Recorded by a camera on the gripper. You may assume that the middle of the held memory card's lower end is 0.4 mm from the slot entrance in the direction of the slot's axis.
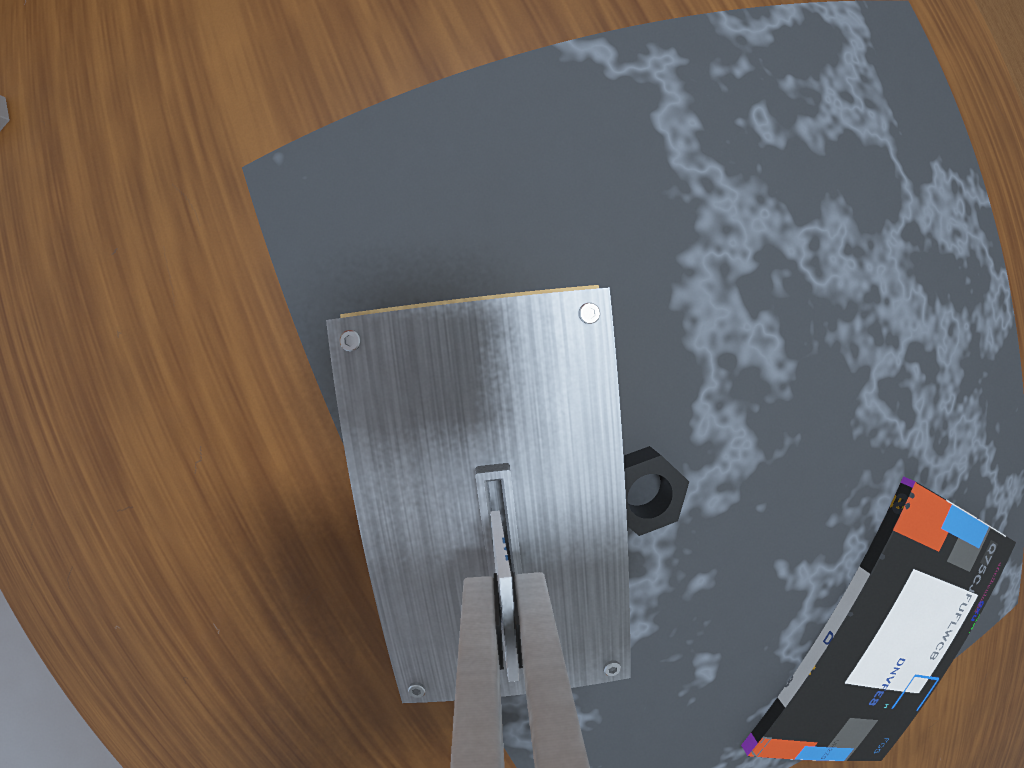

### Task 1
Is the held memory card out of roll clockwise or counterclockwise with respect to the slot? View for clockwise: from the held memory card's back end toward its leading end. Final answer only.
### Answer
clockwise
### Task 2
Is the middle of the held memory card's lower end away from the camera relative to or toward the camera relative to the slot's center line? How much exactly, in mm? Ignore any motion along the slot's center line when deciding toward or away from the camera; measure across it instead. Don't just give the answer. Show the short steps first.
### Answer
Leading end at [498, 556], slot at [500, 532]
Gap along the axis ≈ 0.4 mm
Pushed straight in, it lands at [498, 556]
Its miss has a component of 23.7 px away from the camera
Scale that way ≈ 3.82 px/mm
Offset = 23.7 / 3.82 = 6.2 mm
Answer: away, 6.2 mm
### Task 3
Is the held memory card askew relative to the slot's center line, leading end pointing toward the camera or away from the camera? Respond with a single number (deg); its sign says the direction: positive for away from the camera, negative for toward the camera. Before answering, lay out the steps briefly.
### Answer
Leading end at [498, 556]
30 mm back along its center line: [509, 627]
If it were straight, that would be at [502, 625]
The difference has a component of 2.6 px away from the camera
At about 4.37 px/mm, that's 2.6 / 4.37 = 0.6 mm
Its back end leans asin(0.6 / 30) = 1° that way, so its leading end points toward the camera
Answer: -1
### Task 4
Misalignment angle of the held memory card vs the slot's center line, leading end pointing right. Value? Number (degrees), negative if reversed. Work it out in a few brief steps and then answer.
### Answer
Leading end at [498, 556]
30 mm back along its center line: [509, 627]
If it were straight, that would be at [502, 625]
The difference has a component of 5.9 px right
At about 5.42 px/mm, that's 5.9 / 5.42 = 1.1 mm
Its back end leans asin(1.1 / 30) = 2° that way, so its leading end points left
Answer: -2
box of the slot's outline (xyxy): [486, 480, 513, 579]
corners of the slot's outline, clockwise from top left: [486, 482], [501, 480], [513, 578], [499, 579]
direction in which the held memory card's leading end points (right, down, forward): [-0.09, -0.15, 0.99]
